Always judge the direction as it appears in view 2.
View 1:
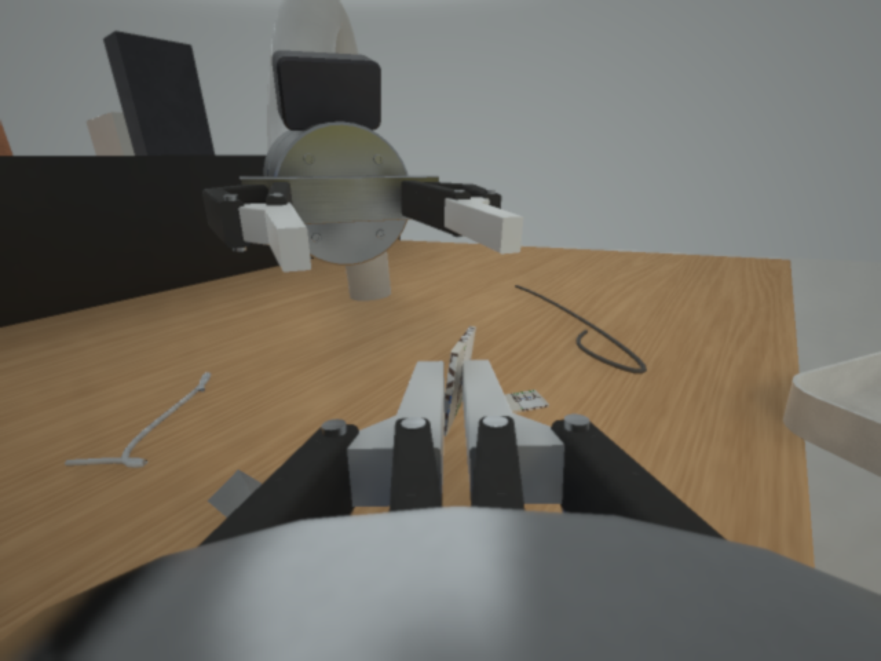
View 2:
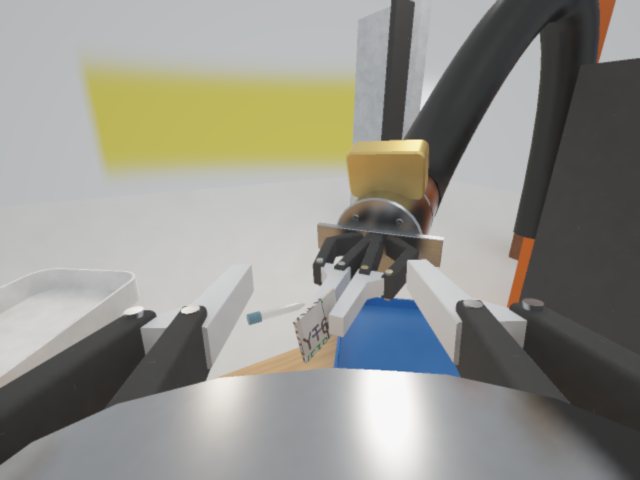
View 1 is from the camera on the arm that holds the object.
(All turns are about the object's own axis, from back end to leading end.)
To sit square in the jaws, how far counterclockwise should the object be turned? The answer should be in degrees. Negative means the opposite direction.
-9
